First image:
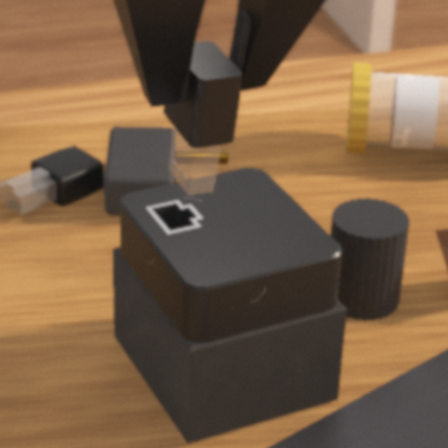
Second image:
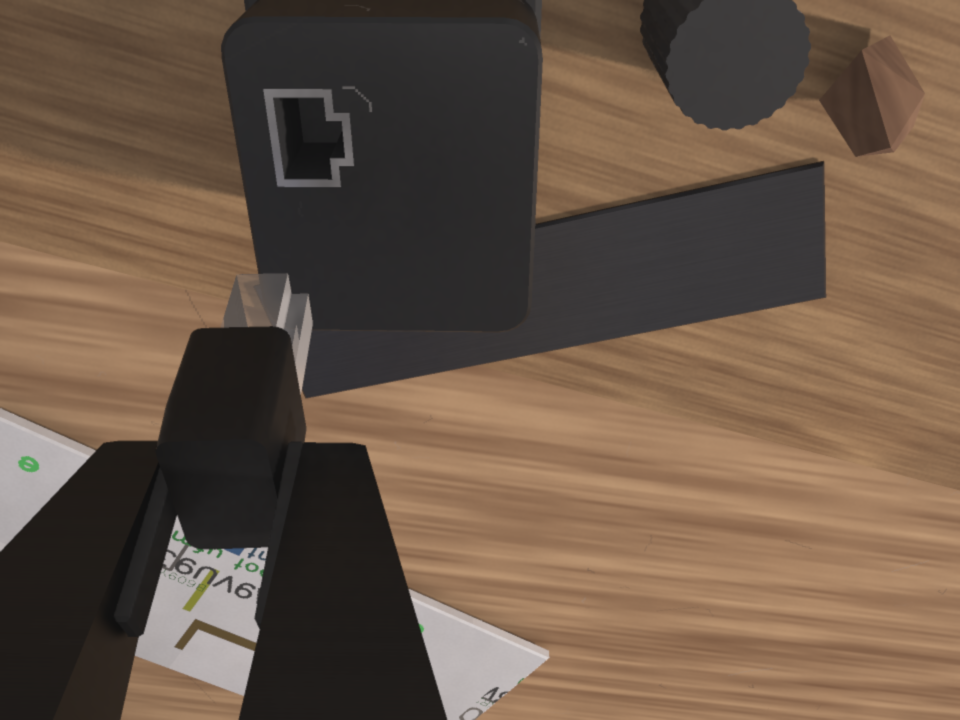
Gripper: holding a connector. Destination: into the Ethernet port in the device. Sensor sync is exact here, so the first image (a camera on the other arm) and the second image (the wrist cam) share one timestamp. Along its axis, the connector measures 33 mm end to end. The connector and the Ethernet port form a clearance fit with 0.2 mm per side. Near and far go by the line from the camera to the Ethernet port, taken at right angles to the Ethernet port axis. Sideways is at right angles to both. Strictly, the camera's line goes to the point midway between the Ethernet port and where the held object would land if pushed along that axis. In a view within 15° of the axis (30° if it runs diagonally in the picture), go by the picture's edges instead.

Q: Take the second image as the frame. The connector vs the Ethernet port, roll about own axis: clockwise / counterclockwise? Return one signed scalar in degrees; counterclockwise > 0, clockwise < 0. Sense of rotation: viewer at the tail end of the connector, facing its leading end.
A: 0
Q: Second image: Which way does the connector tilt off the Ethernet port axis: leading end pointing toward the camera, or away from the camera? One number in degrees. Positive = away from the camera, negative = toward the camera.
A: -3
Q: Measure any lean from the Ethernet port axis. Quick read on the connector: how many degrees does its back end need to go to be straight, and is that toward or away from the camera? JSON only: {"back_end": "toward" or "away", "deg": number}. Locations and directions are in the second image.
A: {"back_end": "toward", "deg": 3}
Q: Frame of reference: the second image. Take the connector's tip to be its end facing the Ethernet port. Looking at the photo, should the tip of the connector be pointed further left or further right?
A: It should be pointed further right.
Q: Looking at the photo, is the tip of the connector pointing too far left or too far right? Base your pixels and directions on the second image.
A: It's pointing too far left.
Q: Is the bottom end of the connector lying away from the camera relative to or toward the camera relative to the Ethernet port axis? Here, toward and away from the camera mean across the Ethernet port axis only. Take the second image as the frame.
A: away
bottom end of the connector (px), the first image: [190, 181]
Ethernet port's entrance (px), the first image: [173, 216]
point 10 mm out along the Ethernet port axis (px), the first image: [173, 183]
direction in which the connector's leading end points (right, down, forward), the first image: [-0.11, 0.80, 0.59]
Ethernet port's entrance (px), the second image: [303, 139]
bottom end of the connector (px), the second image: [269, 308]
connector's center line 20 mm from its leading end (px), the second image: [244, 411]
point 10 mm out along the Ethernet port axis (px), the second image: [289, 166]
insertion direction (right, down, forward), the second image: [0.02, -0.57, 0.82]
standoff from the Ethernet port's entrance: 19.8 mm
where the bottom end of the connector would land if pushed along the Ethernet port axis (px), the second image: [298, 240]
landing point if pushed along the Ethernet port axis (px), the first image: [189, 250]
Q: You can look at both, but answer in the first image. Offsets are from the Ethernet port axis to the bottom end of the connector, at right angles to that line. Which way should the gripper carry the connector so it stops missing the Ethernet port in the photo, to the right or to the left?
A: It should carry it to the left.
